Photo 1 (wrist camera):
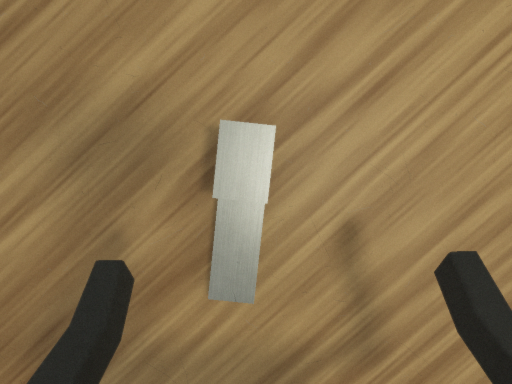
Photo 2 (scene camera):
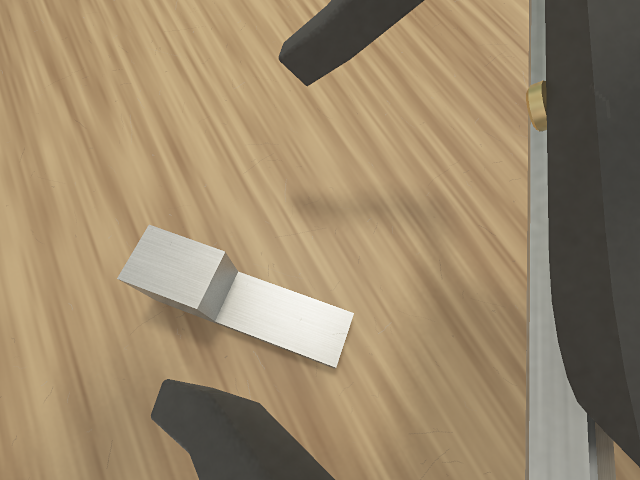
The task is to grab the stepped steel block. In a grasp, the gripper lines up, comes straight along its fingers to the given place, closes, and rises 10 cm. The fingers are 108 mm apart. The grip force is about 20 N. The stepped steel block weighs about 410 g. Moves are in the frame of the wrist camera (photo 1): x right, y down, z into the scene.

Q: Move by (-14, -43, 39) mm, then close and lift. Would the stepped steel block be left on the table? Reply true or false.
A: false

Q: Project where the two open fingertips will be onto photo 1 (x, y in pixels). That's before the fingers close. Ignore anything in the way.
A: (129, 158) and (365, 152)

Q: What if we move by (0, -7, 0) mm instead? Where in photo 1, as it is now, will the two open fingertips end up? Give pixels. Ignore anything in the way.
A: (129, 251) and (440, 243)

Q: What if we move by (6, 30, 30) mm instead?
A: (169, 325) and (419, 318)

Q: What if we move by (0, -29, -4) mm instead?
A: (125, 187) and (447, 179)
